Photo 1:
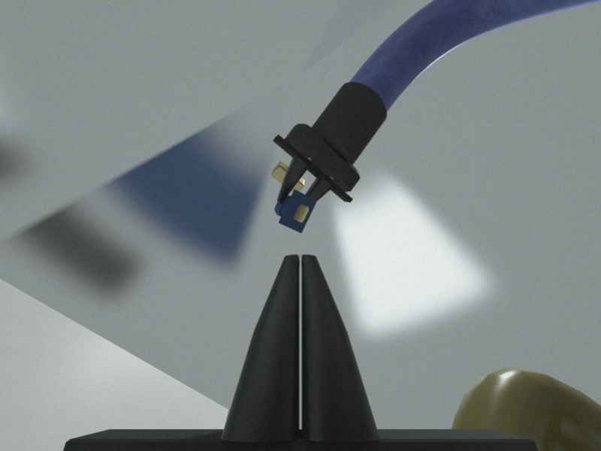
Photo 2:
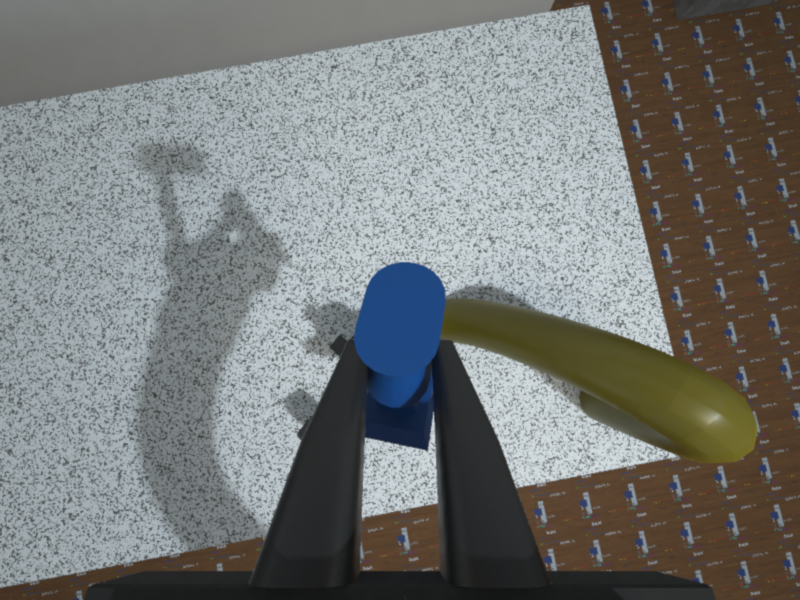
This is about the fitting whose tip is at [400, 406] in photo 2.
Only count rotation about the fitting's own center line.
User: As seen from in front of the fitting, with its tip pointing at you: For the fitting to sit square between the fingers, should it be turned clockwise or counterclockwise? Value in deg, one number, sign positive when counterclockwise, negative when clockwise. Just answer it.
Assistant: -11
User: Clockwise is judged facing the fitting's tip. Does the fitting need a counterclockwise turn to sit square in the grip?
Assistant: No
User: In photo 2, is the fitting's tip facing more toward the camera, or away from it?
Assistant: Away
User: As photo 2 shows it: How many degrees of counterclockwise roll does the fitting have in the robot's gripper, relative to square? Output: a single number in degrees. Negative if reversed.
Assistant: -11
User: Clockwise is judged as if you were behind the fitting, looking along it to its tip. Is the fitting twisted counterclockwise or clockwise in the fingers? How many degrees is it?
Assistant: Clockwise, 11°
